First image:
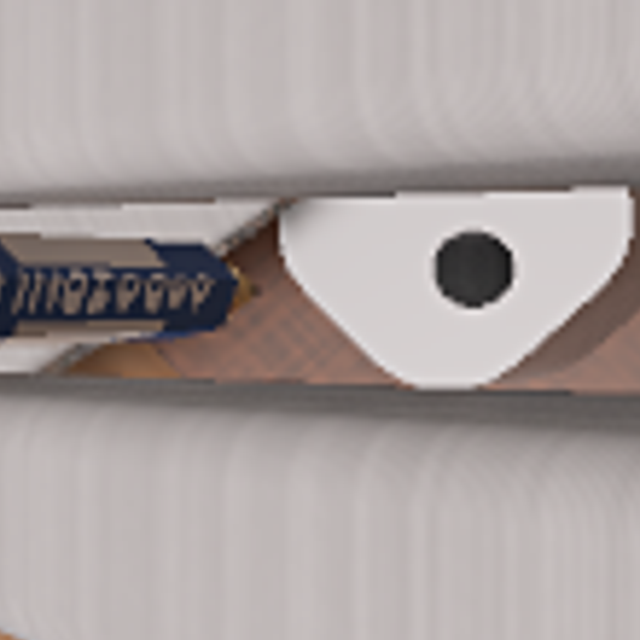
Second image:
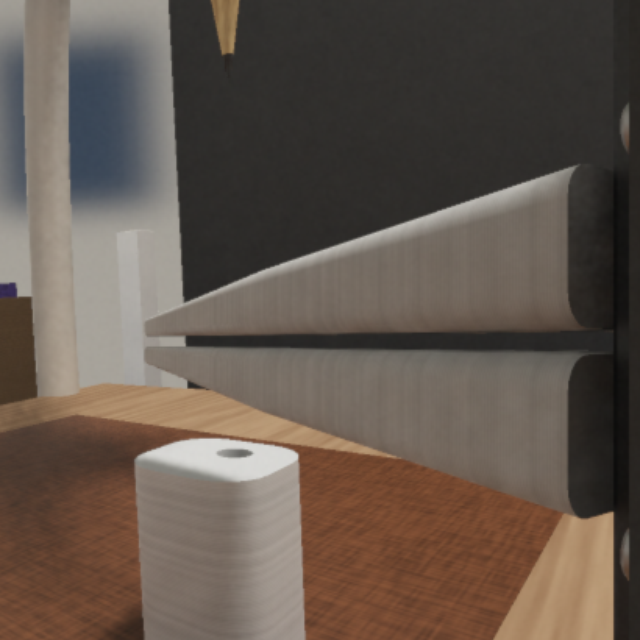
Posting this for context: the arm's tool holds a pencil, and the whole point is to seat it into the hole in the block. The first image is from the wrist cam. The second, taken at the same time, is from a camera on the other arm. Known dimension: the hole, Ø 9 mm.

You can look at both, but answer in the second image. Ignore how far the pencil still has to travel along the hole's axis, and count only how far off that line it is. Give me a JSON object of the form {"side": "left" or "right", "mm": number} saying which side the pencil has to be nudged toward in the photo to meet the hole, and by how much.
{"side": "left", "mm": 2.5}

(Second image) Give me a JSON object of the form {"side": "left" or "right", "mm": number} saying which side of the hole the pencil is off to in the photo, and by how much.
{"side": "right", "mm": 2.5}
